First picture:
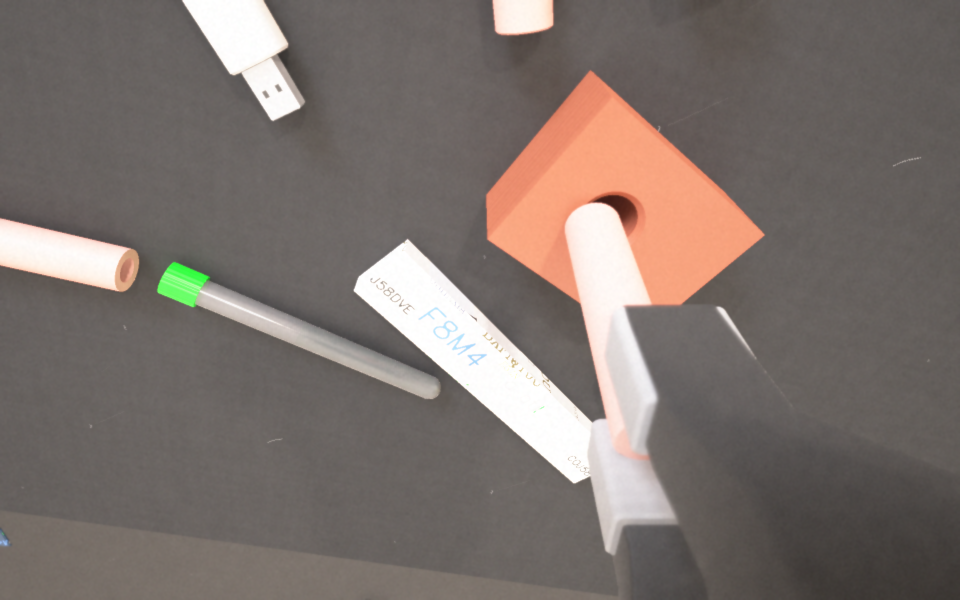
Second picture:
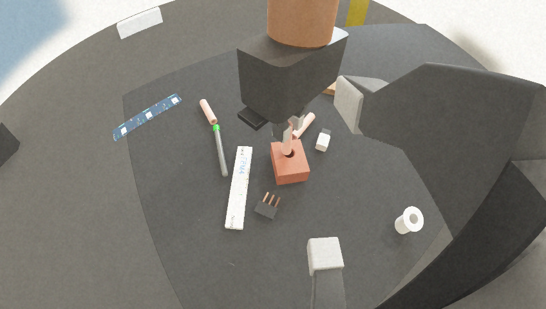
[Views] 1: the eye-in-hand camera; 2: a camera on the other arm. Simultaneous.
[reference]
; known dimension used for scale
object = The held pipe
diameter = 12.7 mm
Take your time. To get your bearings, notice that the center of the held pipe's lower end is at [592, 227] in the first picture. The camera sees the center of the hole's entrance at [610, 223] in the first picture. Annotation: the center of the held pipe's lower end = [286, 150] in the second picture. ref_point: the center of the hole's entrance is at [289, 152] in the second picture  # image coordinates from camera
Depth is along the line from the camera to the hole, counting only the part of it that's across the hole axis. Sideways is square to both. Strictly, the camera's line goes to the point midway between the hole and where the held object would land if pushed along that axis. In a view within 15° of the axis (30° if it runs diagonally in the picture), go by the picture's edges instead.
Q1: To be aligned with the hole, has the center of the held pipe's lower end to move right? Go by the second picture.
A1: yes
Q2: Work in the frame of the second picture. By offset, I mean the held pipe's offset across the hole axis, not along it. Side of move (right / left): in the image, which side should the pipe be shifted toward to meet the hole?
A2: Right
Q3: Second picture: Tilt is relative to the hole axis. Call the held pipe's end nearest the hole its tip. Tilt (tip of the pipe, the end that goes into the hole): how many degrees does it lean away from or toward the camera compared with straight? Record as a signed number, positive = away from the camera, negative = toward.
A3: 6°
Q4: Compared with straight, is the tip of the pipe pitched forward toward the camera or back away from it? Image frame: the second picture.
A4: The tip is pitched back away from the camera.
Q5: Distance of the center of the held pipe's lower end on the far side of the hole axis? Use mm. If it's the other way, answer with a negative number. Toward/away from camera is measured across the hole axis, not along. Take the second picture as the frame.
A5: 2
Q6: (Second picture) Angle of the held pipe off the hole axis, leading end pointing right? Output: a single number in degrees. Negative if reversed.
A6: 3
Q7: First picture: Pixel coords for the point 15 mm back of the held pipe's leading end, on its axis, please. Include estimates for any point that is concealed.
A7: [604, 266]
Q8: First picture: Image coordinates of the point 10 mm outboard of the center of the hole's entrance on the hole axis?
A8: [620, 244]
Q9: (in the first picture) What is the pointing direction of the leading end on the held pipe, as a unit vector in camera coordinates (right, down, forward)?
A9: [-0.01, -0.66, 0.75]
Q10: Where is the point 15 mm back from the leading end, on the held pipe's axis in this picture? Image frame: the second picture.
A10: [286, 144]
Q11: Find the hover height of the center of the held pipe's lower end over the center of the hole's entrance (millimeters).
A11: 1
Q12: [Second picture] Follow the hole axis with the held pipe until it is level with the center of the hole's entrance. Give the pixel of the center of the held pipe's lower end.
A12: [286, 151]
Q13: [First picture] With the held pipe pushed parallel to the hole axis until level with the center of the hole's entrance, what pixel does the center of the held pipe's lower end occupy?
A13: [591, 225]
